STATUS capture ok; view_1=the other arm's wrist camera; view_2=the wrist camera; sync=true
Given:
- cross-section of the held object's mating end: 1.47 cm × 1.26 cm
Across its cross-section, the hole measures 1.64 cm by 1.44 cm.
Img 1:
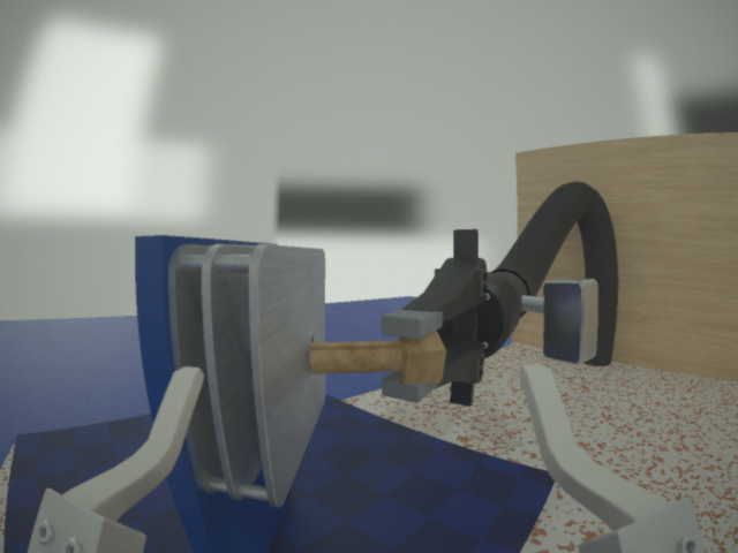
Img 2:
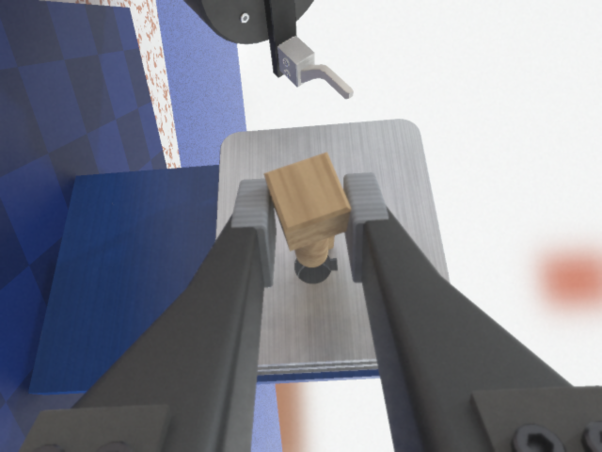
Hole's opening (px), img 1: (312, 355)
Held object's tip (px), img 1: (311, 359)
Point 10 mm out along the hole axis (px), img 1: (333, 356)
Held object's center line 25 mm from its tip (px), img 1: (367, 358)
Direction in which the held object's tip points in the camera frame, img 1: [-1.00, 0.01, -0.06]
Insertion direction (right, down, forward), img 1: [-1.00, -0.02, 0.04]
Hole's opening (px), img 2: (313, 265)
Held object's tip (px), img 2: (311, 251)
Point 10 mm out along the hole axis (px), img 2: (311, 256)
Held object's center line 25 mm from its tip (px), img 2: (310, 231)
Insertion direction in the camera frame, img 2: [0.08, 0.42, 0.90]
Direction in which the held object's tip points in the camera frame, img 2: [0.04, 0.32, 0.95]
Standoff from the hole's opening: 0.9 mm
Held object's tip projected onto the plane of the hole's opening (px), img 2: (311, 252)
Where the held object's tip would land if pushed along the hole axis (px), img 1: (310, 359)
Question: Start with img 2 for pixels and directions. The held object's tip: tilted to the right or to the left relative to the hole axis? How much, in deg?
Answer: 1° left
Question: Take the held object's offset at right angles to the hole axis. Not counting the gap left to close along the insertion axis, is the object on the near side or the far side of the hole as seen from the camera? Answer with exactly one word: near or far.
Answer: far
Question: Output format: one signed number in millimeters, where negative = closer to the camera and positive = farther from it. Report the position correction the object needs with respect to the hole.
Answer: -5.6
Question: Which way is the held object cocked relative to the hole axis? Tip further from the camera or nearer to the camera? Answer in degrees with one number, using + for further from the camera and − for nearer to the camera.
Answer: 6
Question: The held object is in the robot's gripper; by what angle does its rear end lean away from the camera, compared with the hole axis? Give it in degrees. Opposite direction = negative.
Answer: -6
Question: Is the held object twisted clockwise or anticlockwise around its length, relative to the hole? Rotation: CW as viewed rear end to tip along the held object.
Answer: Anticlockwise
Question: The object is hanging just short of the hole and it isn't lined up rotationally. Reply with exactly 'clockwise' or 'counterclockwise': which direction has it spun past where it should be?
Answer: counterclockwise
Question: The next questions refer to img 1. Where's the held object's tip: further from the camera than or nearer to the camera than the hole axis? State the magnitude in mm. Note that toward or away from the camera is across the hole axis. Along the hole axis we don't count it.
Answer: 5.2 mm nearer
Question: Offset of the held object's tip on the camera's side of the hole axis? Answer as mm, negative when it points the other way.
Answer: 5.2
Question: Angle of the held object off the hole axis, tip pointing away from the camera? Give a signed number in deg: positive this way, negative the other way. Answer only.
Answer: -5
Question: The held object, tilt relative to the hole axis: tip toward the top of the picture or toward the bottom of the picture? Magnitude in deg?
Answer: 4° down
